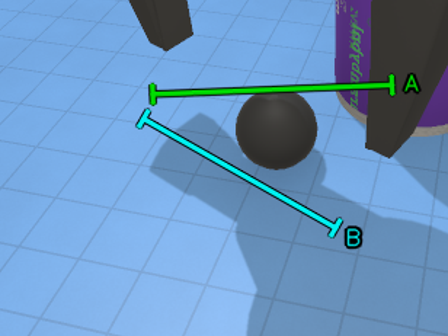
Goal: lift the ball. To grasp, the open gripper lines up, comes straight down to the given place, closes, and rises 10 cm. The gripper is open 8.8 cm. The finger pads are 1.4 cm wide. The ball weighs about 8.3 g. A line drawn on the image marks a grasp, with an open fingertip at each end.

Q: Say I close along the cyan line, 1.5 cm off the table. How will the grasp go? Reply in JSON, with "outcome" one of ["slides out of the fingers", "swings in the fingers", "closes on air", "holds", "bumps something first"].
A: {"outcome": "closes on air"}
